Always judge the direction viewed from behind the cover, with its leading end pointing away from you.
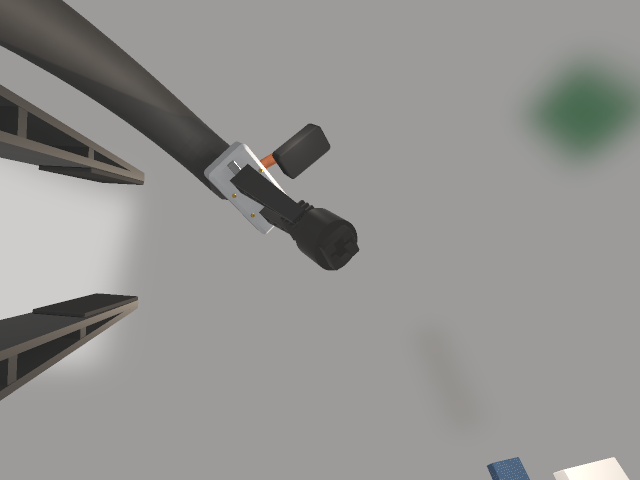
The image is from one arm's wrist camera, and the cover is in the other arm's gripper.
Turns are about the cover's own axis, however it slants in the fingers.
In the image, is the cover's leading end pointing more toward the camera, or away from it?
Toward
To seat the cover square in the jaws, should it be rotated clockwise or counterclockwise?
Clockwise
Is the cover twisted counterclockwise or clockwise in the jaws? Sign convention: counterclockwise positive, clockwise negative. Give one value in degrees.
8
